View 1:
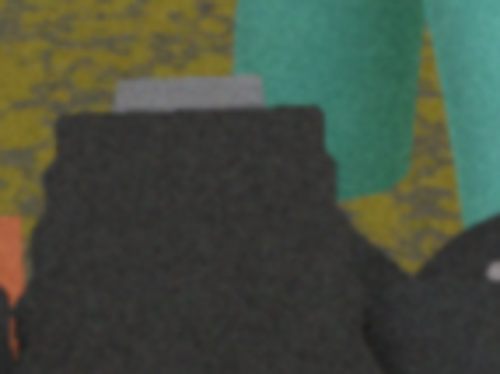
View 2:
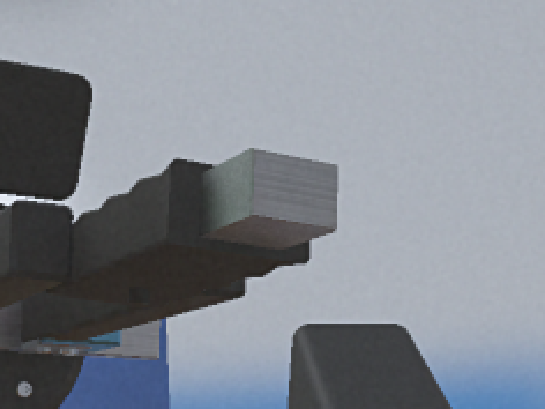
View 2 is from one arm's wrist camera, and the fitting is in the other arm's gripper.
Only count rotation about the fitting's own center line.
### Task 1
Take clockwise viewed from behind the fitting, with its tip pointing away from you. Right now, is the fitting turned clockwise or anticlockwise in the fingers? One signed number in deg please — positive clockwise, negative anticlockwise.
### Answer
-2
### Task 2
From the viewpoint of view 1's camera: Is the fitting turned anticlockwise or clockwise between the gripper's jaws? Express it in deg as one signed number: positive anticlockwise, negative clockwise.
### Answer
+2
